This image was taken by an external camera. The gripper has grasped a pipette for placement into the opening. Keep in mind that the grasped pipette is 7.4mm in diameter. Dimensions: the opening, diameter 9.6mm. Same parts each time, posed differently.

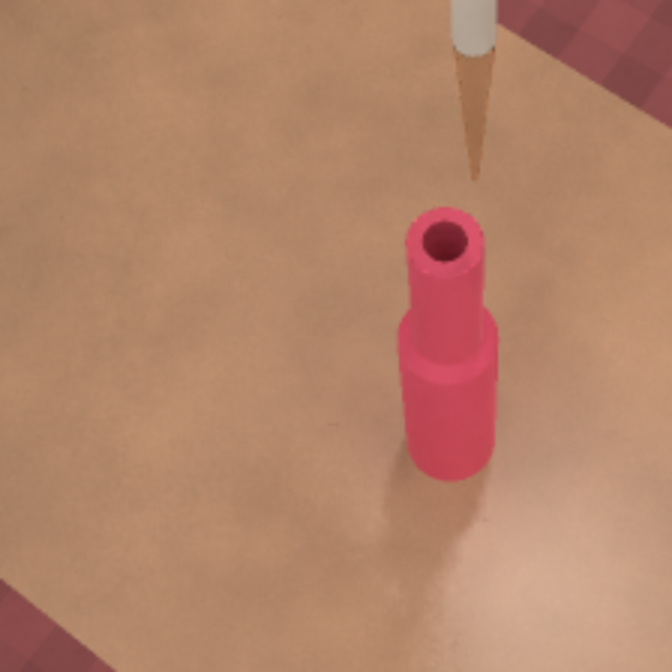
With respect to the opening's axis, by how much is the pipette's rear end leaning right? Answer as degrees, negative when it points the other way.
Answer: -0.3
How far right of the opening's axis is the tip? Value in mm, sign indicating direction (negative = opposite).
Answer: 6
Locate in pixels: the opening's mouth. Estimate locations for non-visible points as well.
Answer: (444, 241)

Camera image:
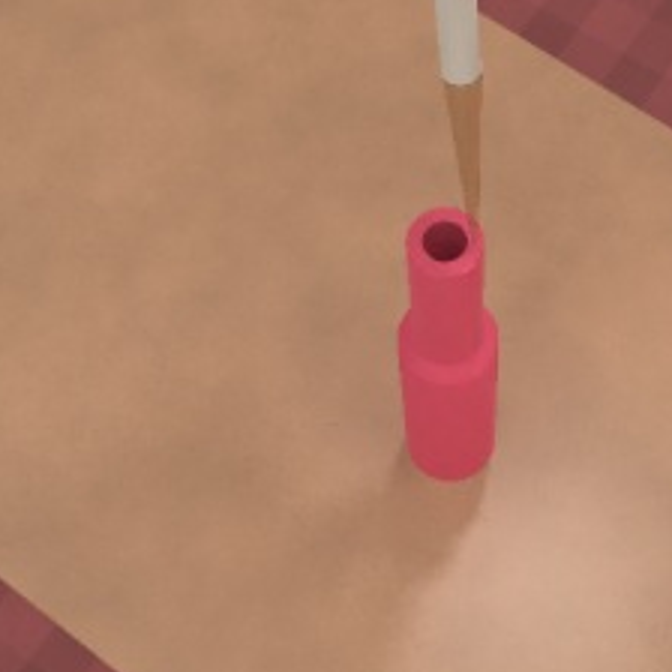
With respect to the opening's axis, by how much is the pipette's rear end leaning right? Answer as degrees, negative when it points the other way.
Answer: -3.0
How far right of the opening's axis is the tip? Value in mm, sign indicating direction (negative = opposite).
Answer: 6
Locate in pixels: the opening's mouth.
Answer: (444, 241)

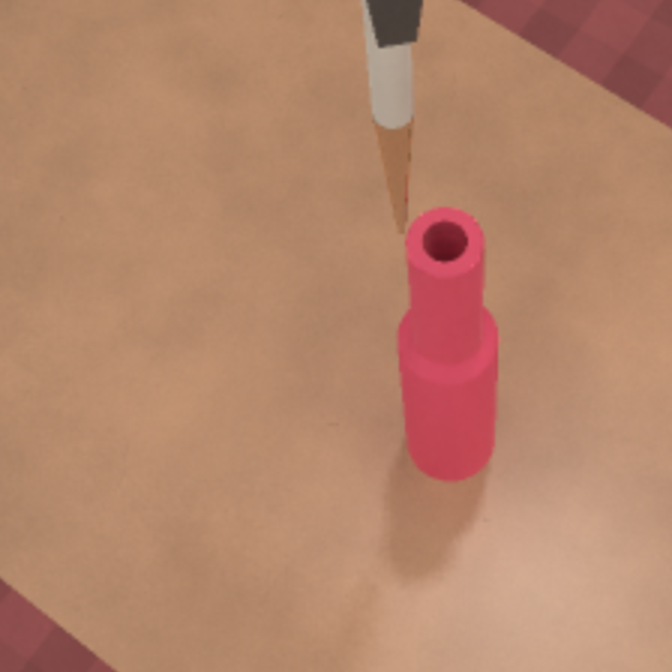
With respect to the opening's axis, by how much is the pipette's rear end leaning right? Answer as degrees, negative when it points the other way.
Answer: 0.3
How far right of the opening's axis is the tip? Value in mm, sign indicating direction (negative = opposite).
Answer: -9
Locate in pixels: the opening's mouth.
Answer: (444, 241)

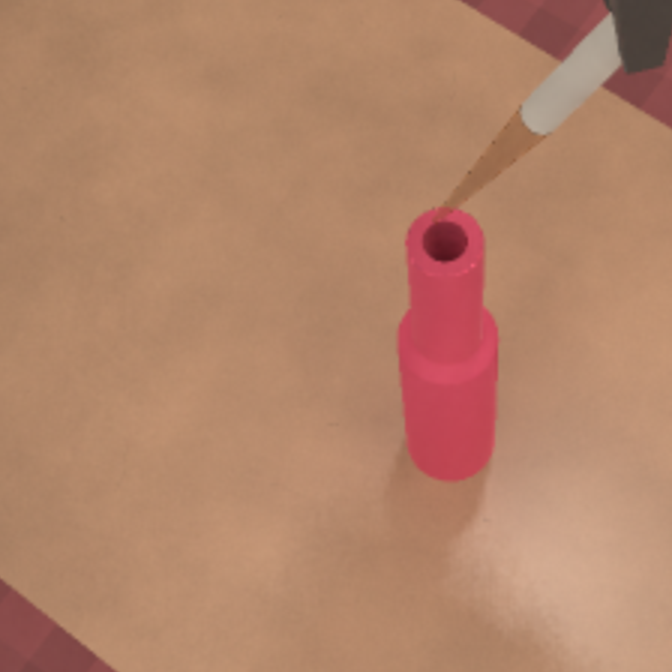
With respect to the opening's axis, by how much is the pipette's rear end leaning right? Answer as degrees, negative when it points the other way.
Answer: 24.2
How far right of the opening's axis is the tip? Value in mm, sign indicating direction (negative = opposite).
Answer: -2
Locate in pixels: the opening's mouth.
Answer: (444, 241)

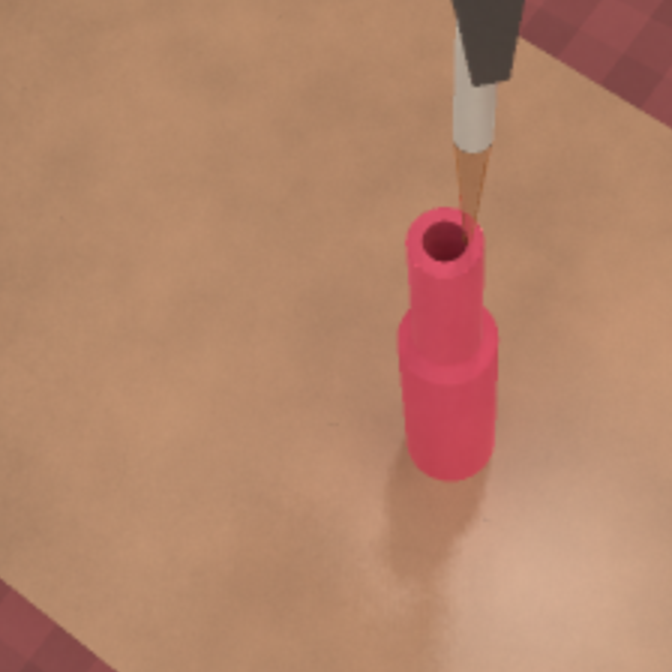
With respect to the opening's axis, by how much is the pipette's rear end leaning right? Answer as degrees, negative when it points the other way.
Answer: 1.2
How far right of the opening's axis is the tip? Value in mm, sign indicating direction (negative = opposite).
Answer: 5
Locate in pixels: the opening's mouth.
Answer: (444, 241)
